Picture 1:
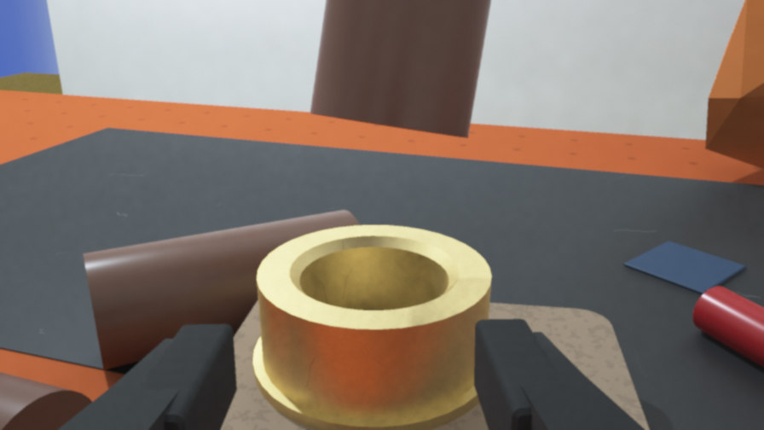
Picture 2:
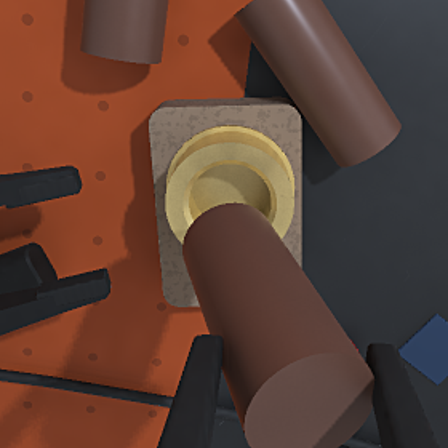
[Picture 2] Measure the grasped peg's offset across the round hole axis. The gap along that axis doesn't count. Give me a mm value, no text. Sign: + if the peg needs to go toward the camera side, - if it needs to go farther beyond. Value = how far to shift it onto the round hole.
2.8

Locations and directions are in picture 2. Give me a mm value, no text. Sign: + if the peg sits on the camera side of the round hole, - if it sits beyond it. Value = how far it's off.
-2.8

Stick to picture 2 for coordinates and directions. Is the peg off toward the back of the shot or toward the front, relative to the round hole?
Toward the back

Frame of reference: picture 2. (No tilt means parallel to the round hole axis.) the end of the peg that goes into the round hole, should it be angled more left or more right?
right

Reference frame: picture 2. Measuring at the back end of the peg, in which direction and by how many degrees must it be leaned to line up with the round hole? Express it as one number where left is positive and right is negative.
+15.4°

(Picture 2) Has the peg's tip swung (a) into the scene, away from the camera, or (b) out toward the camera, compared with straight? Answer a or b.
b

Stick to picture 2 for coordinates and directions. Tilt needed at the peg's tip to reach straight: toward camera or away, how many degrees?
Away, 5.5°

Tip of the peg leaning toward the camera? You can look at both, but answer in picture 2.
Yes
